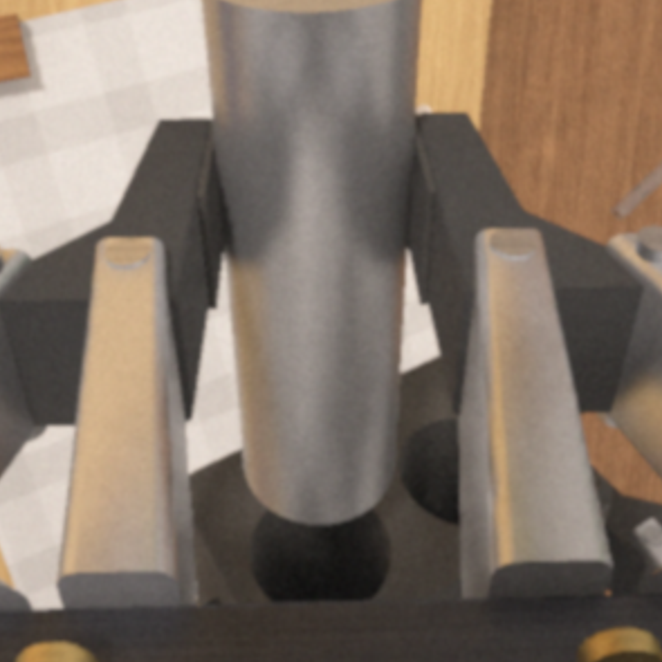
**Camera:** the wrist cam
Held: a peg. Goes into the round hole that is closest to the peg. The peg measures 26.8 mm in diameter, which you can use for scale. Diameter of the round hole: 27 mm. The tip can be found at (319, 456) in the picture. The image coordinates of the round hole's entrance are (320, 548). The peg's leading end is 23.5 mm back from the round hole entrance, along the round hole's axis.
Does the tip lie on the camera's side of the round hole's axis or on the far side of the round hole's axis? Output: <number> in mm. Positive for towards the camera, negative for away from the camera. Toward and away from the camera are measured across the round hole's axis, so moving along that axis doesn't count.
-2

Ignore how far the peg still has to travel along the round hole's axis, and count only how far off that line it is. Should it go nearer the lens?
Yes

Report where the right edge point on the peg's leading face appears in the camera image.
(394, 455)

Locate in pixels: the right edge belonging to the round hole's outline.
(391, 548)

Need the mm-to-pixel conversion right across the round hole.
5.3

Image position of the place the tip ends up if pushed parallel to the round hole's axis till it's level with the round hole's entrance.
(320, 537)

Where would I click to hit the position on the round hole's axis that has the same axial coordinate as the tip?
(319, 467)
